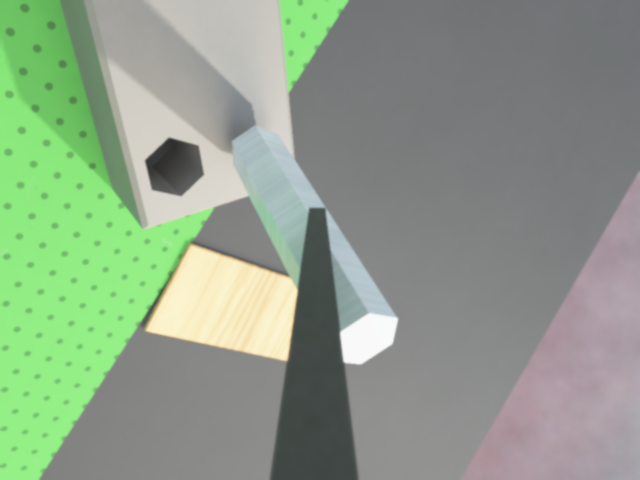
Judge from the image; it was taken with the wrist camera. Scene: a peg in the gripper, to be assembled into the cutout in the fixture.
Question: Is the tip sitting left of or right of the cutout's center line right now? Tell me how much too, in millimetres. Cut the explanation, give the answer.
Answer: 25 mm right
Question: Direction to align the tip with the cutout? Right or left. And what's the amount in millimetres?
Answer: 25 mm left
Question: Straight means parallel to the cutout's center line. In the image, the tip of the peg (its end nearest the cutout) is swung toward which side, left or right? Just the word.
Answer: right
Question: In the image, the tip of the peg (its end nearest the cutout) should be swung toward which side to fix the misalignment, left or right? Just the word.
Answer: left
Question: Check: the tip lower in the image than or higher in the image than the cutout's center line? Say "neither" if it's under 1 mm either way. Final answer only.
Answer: Higher
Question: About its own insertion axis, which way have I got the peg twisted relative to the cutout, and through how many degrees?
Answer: Clockwise, through 2 degrees.
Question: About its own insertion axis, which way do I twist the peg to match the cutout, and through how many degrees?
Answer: Counterclockwise, through 2 degrees.
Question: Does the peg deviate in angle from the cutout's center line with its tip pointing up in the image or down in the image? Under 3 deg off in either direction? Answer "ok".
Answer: Up
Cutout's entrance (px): [175, 167]
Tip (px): [255, 149]
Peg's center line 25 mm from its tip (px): [280, 193]
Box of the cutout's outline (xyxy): [145, 138, 203, 195]
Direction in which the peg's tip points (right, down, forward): [-0.37, -0.62, 0.69]
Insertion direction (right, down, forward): [-0.53, -0.41, 0.74]
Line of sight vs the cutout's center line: 27 deg
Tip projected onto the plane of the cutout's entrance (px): [247, 144]
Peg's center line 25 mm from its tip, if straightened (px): [293, 174]
